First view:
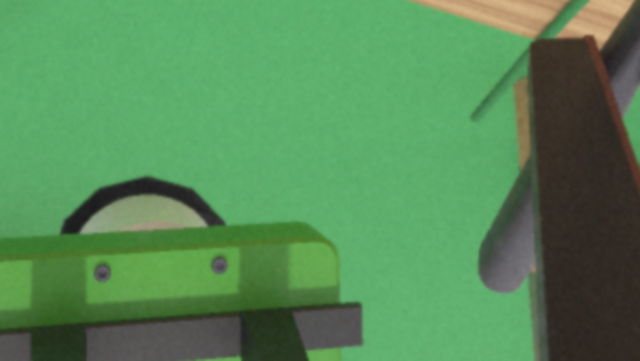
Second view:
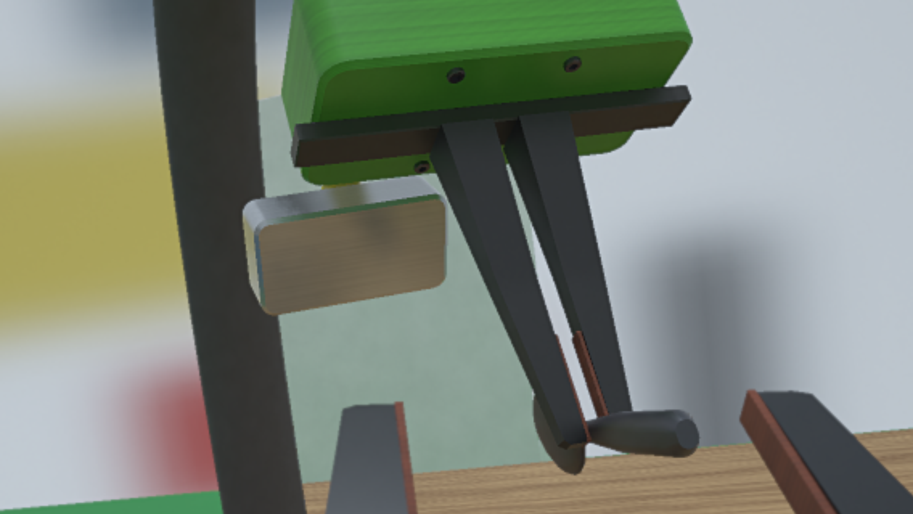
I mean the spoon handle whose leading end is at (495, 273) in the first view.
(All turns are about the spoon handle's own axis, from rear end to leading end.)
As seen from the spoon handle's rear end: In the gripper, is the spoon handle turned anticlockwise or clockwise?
Clockwise

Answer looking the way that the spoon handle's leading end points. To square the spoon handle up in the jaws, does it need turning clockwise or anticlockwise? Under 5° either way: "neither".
Anticlockwise

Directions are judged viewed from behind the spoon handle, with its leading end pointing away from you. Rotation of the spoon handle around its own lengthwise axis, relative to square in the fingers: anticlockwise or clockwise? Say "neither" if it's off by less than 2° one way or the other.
Clockwise

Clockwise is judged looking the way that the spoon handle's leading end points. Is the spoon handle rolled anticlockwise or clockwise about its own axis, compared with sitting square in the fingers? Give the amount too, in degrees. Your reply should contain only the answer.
Clockwise, 10°
